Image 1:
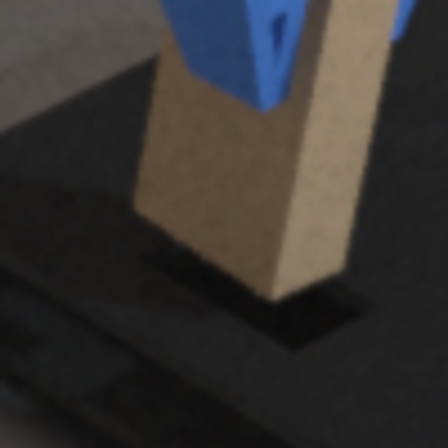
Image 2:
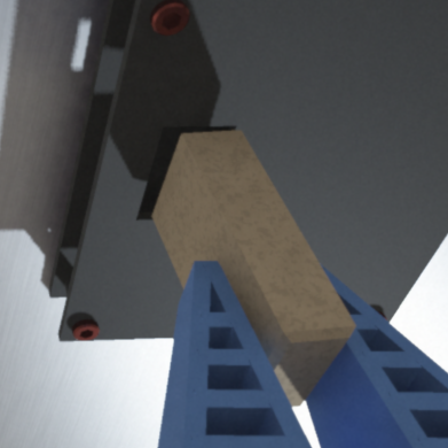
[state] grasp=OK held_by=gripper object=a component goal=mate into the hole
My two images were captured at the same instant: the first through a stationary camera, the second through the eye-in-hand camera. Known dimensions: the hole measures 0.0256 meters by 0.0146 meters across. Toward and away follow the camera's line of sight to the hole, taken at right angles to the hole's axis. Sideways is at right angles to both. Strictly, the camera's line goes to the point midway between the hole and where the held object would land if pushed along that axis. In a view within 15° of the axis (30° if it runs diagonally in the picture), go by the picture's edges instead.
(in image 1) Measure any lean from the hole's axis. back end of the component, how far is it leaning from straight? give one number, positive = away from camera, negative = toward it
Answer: +2°
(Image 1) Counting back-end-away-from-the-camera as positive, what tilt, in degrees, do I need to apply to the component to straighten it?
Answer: -2 degrees
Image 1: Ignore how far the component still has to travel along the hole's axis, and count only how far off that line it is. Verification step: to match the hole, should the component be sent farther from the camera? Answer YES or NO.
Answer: NO
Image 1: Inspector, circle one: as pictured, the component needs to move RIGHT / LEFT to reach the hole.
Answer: Right
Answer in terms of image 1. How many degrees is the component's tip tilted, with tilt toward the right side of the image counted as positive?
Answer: -5°
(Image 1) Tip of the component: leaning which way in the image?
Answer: Left
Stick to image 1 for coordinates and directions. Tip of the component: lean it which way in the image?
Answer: Right
